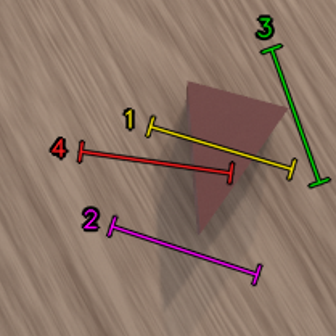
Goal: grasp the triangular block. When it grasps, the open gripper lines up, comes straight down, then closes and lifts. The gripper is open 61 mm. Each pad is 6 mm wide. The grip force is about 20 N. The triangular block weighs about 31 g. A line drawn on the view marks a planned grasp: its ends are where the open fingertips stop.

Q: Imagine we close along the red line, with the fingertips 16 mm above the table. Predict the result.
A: A finger hits the triangular block on the way in.
